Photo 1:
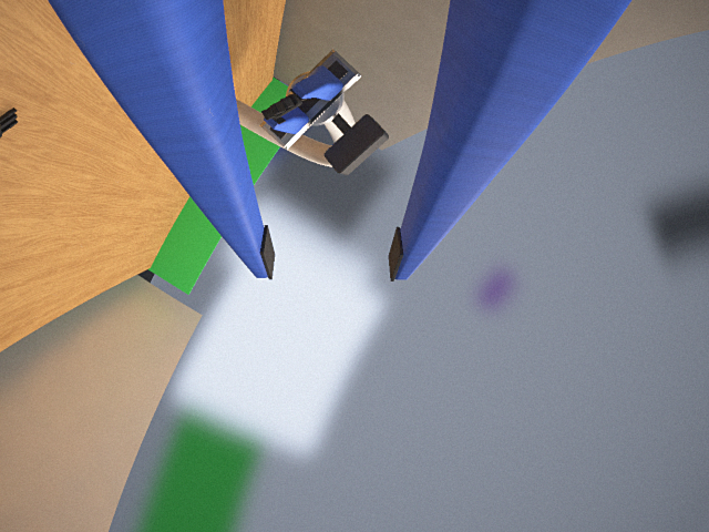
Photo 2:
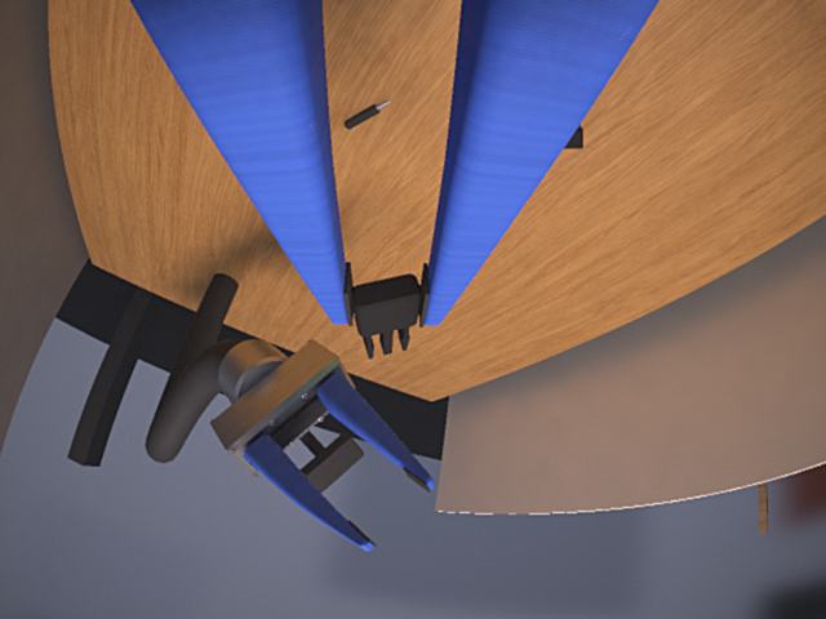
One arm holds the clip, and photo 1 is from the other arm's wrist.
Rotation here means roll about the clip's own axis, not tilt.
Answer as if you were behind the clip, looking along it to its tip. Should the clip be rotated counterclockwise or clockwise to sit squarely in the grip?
Clockwise

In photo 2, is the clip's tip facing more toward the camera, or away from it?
Away

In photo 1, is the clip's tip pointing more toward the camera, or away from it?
Toward

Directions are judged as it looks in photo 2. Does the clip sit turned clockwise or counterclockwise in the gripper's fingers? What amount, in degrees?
16° counterclockwise

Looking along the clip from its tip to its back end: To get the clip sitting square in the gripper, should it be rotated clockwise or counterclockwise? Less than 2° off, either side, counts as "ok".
Counterclockwise

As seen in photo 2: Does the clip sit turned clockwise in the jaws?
No
